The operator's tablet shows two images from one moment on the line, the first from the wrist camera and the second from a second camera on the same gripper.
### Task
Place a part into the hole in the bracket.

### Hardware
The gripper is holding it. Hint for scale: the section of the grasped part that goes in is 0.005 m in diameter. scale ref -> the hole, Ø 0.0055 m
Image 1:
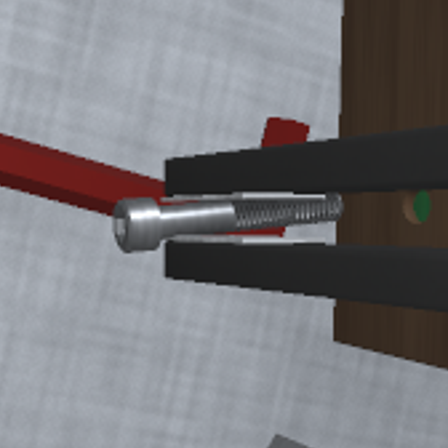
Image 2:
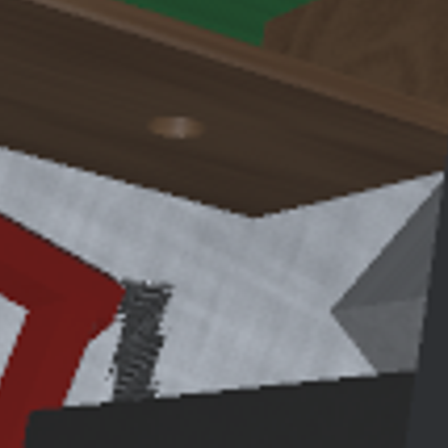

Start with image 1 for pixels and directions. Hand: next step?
Swing the part's back end 5.7° toward the top of the picture and 8.6° to the near side, pivoting on its tip. Move the part 0.6 mm to the near side. Then slide it straight in.
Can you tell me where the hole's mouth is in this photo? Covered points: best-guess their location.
(416, 205)
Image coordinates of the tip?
(334, 205)
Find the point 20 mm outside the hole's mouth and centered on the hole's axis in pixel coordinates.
(304, 205)
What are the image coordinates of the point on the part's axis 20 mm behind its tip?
(205, 218)
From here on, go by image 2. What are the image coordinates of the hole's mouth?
(176, 127)
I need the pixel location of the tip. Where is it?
(147, 282)
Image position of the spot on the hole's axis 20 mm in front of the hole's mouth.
(143, 342)
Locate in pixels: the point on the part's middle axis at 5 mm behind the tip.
(139, 336)
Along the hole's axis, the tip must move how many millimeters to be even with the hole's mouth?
14.3 mm
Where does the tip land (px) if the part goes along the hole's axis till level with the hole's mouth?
(171, 128)
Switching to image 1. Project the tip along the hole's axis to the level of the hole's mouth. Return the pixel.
(413, 205)
